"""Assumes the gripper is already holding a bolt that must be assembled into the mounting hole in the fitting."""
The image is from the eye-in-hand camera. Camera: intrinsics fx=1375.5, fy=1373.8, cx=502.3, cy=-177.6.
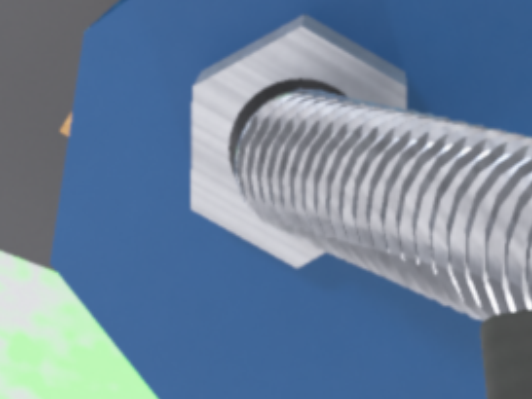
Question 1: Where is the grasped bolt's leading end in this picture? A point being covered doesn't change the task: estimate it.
(297, 158)

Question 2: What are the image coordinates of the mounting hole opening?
(299, 147)

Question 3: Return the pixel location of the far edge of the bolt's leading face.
(289, 222)

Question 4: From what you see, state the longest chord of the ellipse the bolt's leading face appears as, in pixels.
130 px

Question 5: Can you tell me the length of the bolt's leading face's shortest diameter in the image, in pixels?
114 px

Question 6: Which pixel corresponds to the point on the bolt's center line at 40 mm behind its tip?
(473, 215)

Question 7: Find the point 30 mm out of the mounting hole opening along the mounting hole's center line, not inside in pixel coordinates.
(282, 233)

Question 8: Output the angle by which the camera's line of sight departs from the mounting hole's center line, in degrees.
16°

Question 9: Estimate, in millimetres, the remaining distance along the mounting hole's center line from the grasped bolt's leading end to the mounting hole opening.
4 mm

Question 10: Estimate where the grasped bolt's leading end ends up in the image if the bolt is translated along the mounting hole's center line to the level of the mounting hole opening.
(299, 148)

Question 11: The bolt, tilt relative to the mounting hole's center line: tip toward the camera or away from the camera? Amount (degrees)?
away, 13°

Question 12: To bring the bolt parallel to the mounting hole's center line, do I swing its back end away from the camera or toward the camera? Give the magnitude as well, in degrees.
away, 13°

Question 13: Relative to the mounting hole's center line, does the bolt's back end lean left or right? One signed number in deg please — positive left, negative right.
-24

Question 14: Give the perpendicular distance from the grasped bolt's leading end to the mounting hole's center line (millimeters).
0 mm
